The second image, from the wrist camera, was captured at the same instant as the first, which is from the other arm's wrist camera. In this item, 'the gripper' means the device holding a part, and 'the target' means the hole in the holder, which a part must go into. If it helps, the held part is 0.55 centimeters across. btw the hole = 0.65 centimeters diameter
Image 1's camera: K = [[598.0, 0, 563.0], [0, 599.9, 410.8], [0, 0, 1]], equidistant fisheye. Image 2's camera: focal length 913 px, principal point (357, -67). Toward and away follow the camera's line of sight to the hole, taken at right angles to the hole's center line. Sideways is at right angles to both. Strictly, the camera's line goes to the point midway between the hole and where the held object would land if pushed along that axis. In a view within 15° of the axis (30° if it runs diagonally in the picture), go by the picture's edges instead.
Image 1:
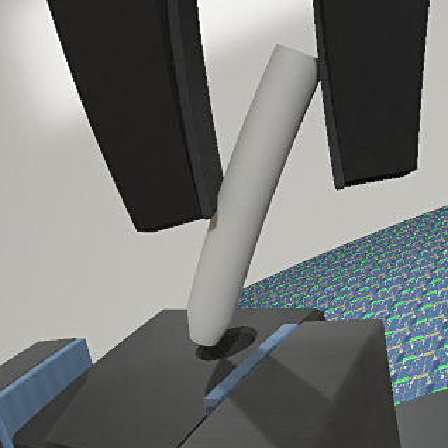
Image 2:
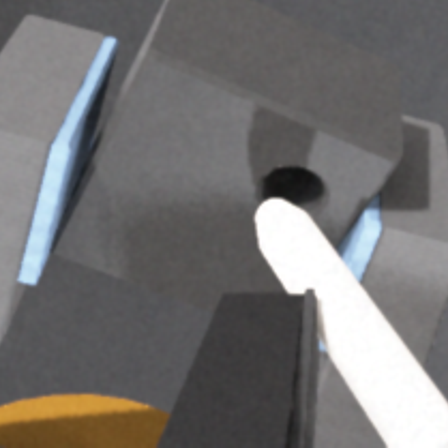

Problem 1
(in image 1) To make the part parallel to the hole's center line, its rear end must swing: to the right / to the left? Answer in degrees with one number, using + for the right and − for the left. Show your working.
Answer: Tip at (204, 338)
30 mm back along its center line: (299, 59)
If it were straight, that would be at (138, 55)
The difference has a component of 156.7 px to the right
At about 10.56 px/mm, that's 156.7 / 10.56 = 14.8 mm
Its rear end leans asin(14.8 / 30) = 30° that way, so its tip points to the left
So: -30
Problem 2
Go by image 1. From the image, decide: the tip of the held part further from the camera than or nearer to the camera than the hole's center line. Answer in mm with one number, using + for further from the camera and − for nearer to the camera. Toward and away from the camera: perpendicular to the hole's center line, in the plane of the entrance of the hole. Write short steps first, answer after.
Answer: Image 1: tip at (204, 338), hole at (226, 343)
Image 2: tip at (271, 213), hole at (292, 194)
Let g be the gap along the axis, d the offset away from image 1's camera, and s the offset to the right in image 1
s ≈ -2.2 mm
In image 1 it looks 1.3 mm out along the axis: 0.92 g + 0.39 d + 0.01 s = 1.3
In image 2 it looks 2.0 mm out along the axis: 0.68 g - 0.66 d - 0.32 s = 2.0
Solving: g = 1.6 mm, d = -0.3 mm
So: -0.3
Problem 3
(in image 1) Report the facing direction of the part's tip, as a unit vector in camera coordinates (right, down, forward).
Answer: [-0.45, 0.82, 0.34]
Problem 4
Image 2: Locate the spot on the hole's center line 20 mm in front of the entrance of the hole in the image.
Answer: (271, 367)
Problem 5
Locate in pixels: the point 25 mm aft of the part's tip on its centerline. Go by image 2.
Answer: (405, 405)
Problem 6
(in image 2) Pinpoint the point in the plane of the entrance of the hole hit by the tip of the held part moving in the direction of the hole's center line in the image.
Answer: (273, 201)
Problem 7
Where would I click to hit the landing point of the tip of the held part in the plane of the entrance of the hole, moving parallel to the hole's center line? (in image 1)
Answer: (208, 351)
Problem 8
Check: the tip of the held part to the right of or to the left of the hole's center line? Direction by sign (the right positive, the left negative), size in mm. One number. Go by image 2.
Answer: -1.8
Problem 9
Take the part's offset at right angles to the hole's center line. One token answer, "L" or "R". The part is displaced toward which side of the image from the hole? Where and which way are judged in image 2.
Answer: L
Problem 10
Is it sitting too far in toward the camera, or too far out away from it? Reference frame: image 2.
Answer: Too far out away from it
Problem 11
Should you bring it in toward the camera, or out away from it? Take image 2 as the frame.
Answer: In toward the camera
